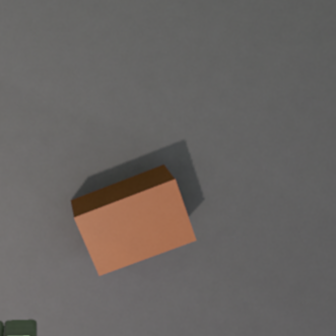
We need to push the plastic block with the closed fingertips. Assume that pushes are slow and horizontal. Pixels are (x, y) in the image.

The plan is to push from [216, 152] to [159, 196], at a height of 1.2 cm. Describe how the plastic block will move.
It slides along with almost no turn.
